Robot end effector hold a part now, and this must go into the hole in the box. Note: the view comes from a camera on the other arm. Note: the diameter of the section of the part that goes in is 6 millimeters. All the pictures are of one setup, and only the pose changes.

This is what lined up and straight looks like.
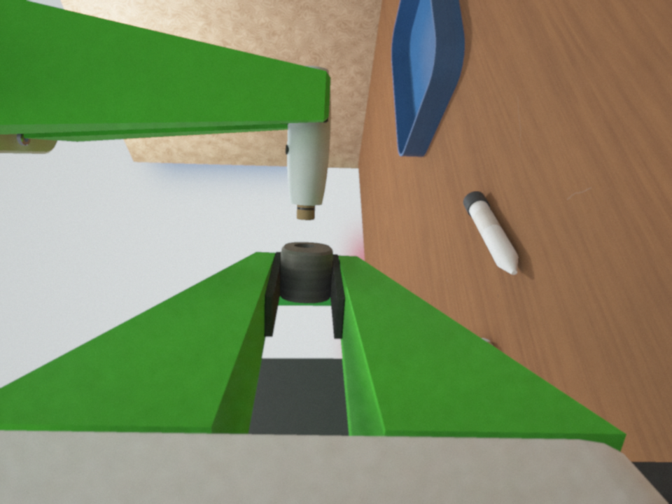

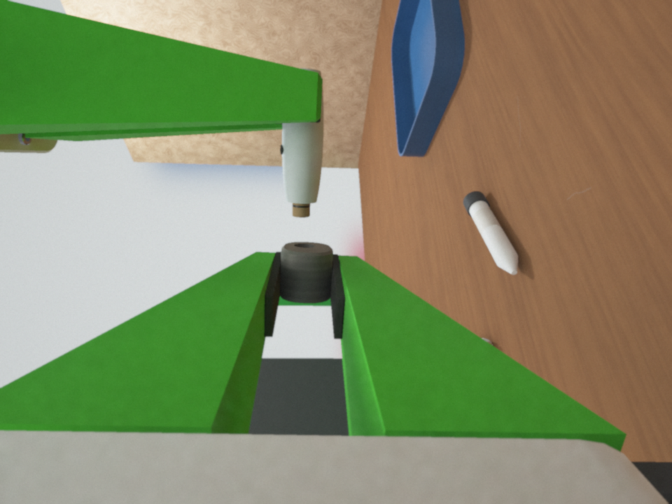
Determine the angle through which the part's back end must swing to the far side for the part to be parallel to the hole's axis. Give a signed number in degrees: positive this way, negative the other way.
3

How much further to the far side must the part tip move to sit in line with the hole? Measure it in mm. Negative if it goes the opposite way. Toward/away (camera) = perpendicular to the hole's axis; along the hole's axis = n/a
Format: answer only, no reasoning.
-5.7
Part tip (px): (301, 216)
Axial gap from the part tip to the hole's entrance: 8.9 mm

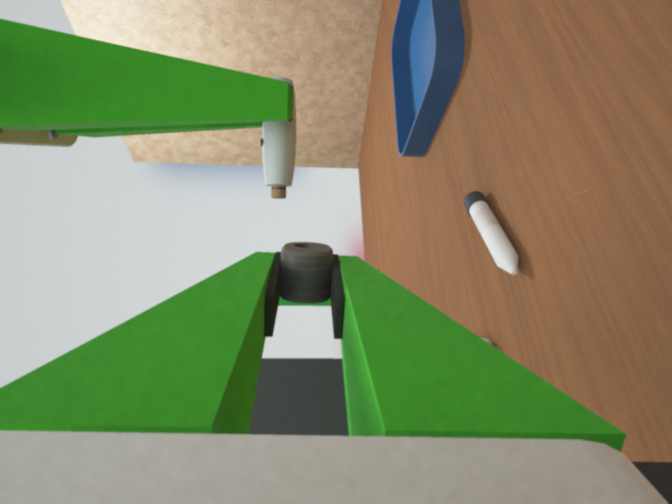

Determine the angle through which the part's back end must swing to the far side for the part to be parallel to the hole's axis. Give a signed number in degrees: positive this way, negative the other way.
-10

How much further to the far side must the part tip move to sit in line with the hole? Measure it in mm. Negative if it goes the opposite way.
-33.5
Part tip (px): (278, 198)
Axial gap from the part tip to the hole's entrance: 12.0 mm

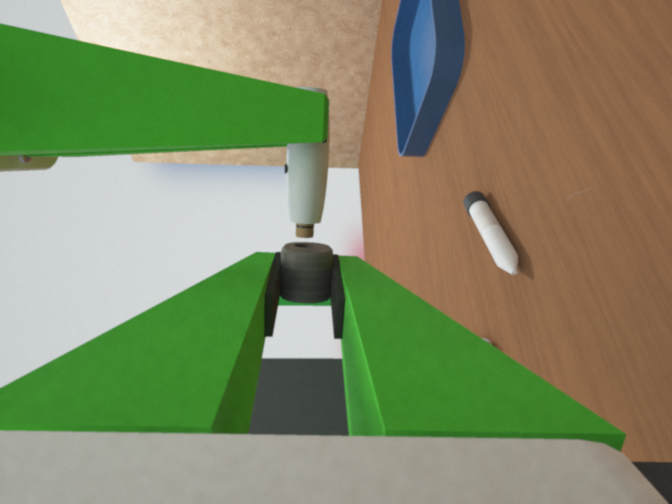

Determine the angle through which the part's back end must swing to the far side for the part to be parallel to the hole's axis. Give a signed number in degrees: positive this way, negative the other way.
0

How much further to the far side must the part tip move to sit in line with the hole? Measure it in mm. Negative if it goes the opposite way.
-0.1
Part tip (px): (304, 236)
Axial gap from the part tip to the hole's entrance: 3.0 mm

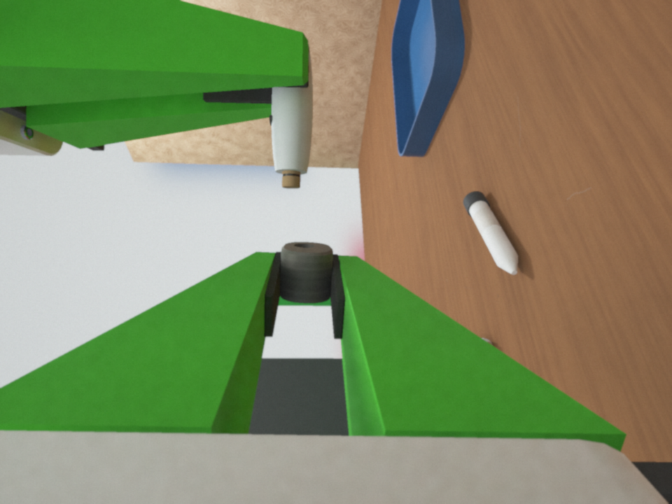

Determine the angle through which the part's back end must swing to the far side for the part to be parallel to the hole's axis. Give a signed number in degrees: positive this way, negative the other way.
-12

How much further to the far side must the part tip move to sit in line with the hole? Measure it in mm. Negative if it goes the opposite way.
-2.1
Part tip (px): (291, 187)
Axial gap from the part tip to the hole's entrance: 18.6 mm

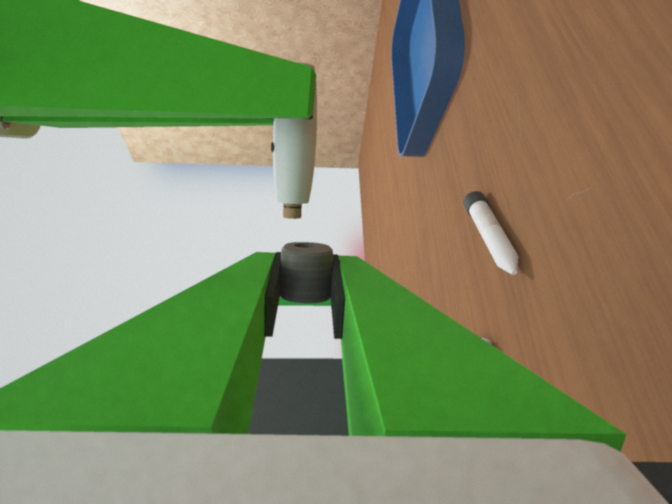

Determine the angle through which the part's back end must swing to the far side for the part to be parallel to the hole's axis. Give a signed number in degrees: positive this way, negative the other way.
0

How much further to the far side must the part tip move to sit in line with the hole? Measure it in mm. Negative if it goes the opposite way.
1.3
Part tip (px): (292, 217)
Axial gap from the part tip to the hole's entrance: 9.2 mm

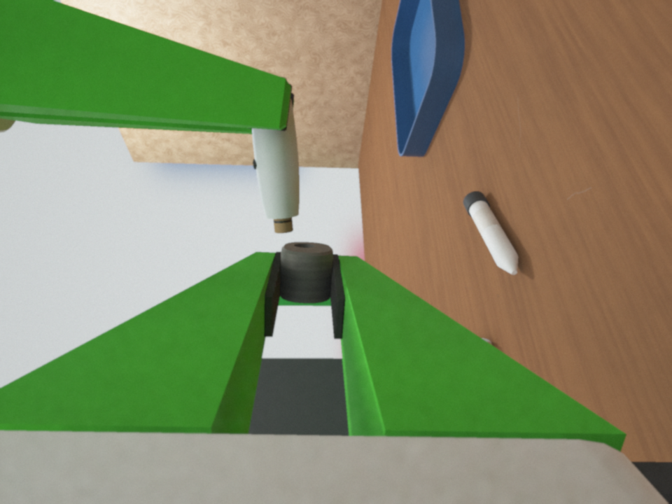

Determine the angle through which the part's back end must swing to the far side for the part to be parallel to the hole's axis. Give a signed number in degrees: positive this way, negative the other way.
1

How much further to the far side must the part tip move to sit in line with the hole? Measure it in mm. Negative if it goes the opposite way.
2.8
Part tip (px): (283, 231)
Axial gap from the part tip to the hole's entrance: 4.8 mm

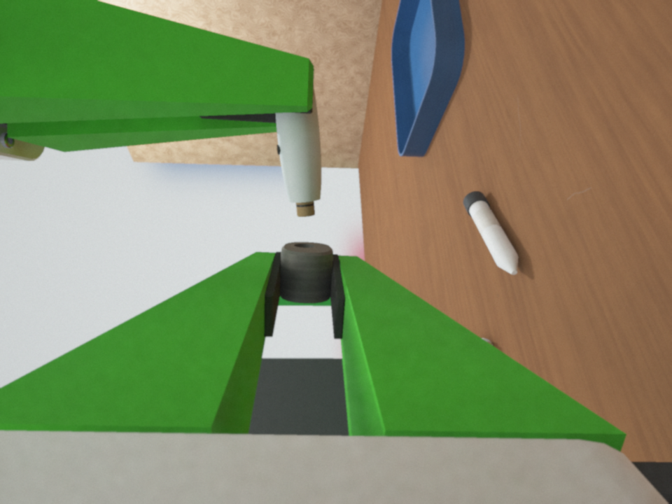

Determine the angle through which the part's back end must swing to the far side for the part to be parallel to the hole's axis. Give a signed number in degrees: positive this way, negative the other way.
1

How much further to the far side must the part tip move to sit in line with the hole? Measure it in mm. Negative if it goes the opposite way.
-1.8
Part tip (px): (306, 215)
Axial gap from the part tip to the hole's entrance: 9.7 mm
